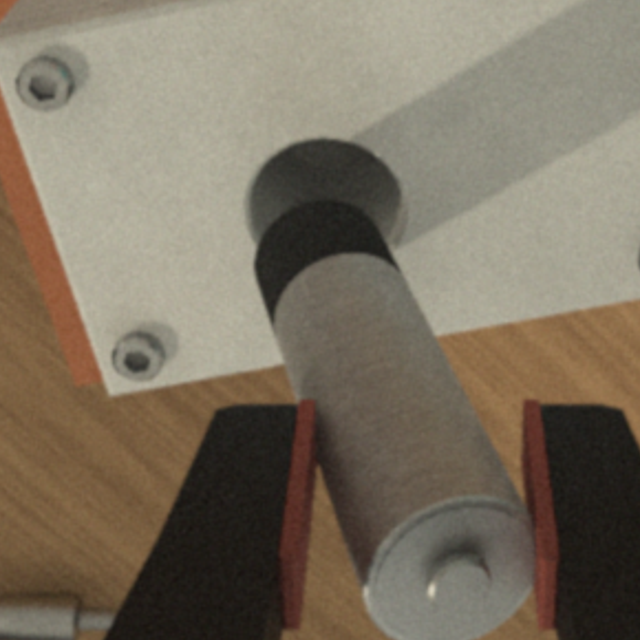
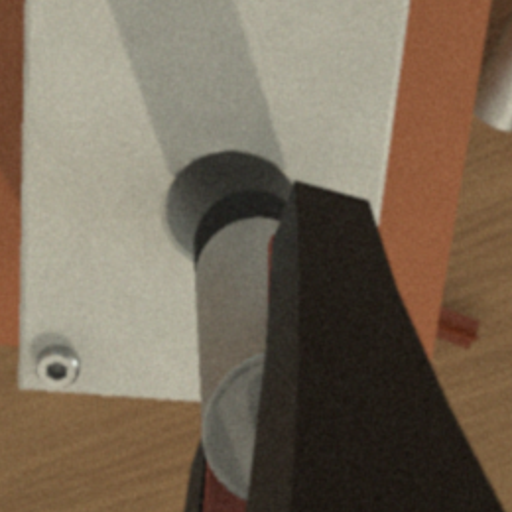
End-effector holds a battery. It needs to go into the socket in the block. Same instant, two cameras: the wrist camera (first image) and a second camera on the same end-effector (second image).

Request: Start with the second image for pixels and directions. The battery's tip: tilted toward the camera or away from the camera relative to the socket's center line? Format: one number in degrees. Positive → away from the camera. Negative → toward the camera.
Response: +15.5
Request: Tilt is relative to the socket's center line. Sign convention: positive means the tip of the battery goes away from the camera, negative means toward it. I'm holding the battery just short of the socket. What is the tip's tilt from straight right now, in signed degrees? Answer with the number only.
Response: 15.5
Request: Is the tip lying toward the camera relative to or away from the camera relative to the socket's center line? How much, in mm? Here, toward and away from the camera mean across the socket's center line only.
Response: 1.2 mm away
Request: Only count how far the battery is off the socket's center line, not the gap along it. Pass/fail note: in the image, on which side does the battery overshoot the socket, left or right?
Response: Right
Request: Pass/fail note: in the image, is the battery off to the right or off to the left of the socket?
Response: Off to the right
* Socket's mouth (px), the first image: [326, 210]
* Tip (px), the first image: [318, 256]
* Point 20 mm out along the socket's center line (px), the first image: [313, 307]
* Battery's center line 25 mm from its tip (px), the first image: [375, 388]
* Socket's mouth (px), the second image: [231, 212]
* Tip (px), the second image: [250, 244]
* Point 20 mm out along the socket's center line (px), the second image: [225, 307]
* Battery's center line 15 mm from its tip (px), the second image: [258, 286]
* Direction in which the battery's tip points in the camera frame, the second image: [-0.08, -0.11, 0.99]
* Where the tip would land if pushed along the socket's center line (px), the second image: [251, 221]
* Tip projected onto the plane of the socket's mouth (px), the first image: [321, 232]
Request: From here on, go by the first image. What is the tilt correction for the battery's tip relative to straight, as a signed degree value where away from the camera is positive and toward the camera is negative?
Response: -2.4°
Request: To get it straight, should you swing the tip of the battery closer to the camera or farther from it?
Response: closer
